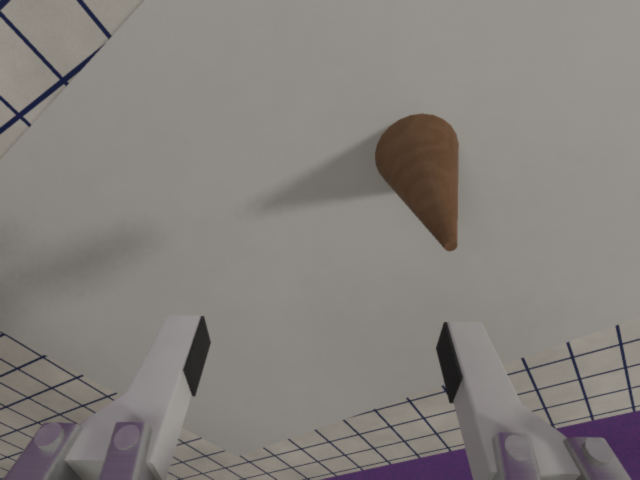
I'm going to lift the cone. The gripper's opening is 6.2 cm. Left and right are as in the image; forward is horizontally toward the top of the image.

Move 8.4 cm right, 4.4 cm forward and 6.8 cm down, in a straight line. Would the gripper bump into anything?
No

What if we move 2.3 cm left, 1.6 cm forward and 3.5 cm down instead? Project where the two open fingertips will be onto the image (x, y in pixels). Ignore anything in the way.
(151, 206) and (349, 210)

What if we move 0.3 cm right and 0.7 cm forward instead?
(215, 313) and (457, 319)
